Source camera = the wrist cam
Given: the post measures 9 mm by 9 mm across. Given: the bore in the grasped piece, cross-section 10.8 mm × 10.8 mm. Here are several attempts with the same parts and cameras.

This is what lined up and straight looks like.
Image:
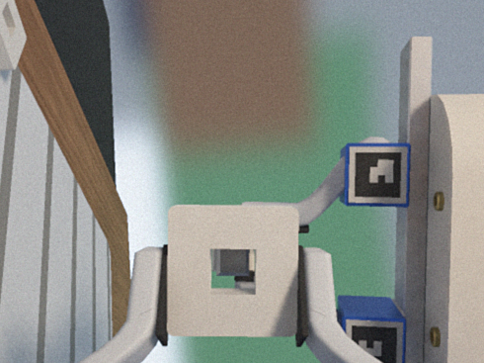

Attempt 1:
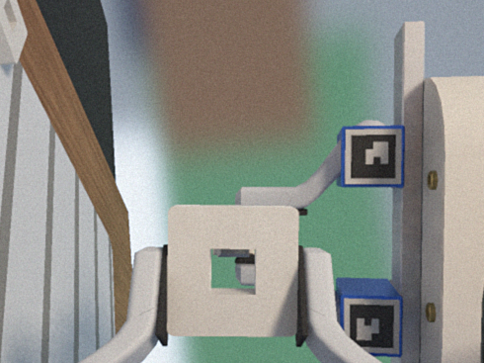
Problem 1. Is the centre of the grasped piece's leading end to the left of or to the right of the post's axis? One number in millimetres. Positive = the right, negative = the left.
-0.1

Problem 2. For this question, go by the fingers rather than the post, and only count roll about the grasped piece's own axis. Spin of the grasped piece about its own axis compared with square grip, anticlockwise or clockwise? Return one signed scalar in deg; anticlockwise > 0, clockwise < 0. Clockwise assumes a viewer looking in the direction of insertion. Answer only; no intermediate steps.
0

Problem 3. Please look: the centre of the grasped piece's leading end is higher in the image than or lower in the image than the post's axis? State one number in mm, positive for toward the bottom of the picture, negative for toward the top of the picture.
+4.6

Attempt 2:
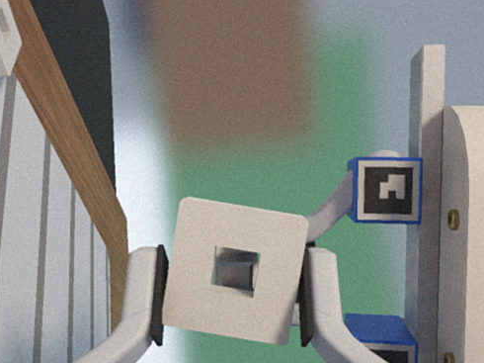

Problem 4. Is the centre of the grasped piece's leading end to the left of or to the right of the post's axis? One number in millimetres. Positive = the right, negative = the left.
-0.1

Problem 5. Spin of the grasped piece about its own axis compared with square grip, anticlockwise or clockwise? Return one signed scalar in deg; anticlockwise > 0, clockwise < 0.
-9

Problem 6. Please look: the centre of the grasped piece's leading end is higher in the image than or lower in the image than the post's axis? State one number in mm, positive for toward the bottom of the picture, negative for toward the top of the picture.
-4.0

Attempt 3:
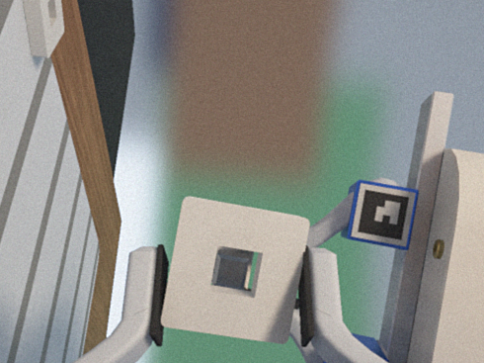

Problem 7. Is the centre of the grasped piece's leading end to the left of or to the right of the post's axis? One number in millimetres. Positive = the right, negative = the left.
+0.7

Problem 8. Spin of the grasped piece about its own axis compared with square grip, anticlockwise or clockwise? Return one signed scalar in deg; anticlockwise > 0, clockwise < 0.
-10

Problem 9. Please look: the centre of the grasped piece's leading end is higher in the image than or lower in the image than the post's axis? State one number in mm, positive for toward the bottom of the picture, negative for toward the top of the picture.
-3.2

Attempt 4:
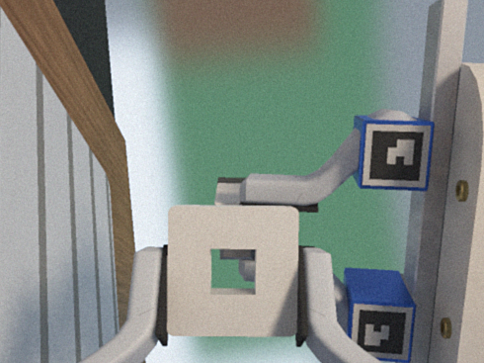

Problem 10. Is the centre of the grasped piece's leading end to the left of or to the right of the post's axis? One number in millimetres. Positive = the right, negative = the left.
-1.1

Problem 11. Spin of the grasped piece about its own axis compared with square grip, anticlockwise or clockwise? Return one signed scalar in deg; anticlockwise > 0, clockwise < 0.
0

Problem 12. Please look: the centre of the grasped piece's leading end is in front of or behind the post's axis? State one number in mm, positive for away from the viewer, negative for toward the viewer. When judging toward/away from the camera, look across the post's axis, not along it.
+4.5

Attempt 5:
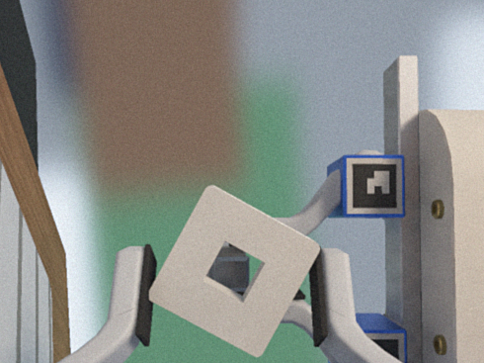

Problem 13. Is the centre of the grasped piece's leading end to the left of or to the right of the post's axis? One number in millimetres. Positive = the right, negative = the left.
-0.3

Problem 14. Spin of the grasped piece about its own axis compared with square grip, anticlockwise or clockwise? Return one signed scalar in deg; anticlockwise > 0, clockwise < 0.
-28

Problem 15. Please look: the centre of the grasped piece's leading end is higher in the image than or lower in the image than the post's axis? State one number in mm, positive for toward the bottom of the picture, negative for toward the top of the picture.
-2.4

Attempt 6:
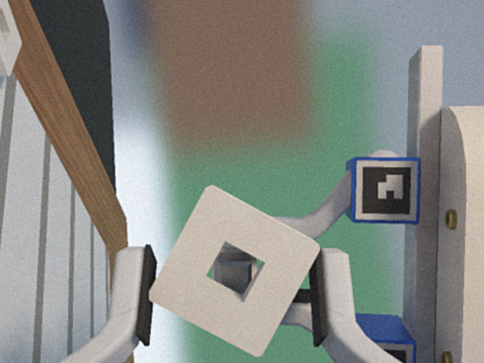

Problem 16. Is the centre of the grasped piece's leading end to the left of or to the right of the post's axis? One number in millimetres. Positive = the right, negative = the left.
-0.1

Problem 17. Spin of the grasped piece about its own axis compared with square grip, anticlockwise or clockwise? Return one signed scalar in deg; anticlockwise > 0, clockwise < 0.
-28

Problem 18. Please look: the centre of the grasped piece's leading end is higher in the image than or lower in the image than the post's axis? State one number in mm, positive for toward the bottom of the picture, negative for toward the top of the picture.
-4.0

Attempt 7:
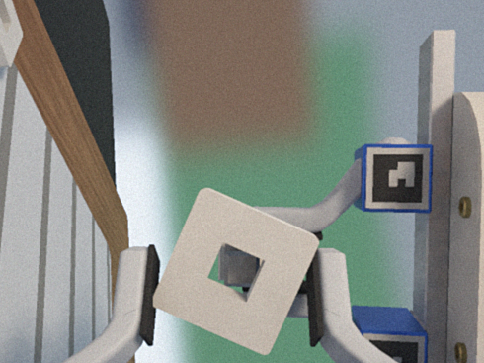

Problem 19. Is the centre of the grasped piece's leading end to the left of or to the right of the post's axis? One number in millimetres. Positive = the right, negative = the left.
-1.6

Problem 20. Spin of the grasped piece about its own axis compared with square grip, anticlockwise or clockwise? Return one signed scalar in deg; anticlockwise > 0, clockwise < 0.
-23

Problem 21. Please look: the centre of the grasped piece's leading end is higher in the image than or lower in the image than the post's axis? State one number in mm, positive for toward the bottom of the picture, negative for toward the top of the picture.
-1.0
